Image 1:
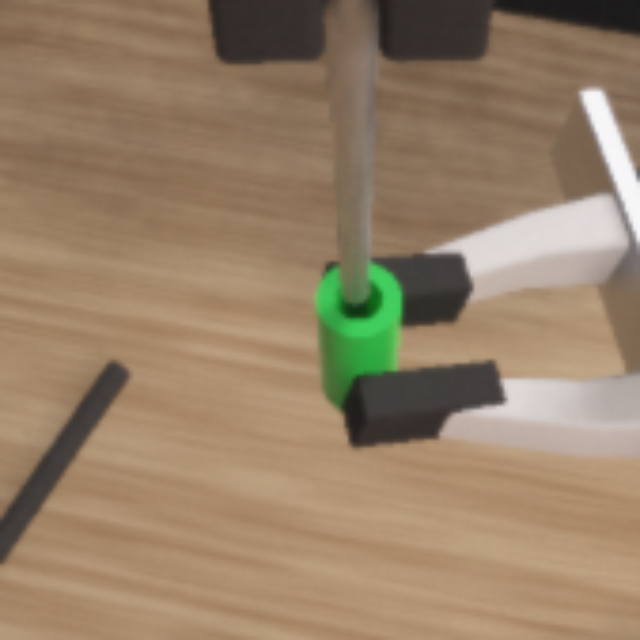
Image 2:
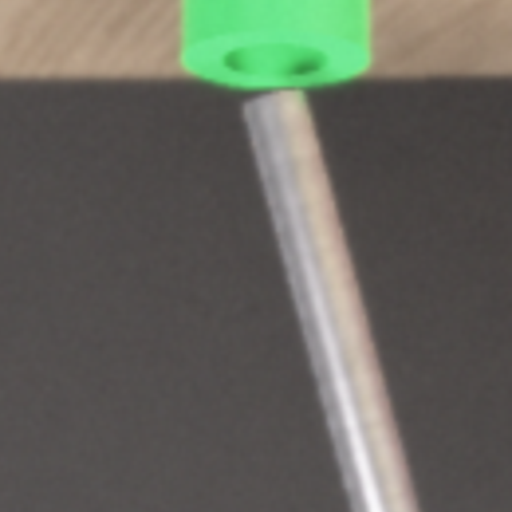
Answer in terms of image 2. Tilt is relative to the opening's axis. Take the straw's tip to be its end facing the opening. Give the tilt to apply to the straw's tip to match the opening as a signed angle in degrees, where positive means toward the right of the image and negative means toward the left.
+14.9°
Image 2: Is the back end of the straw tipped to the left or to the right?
right
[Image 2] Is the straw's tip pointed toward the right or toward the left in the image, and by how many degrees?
Toward the left, 14.9°
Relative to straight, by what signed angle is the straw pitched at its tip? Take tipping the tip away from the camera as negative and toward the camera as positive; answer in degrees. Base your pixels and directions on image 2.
+3.4°
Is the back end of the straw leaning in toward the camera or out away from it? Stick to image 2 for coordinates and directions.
away
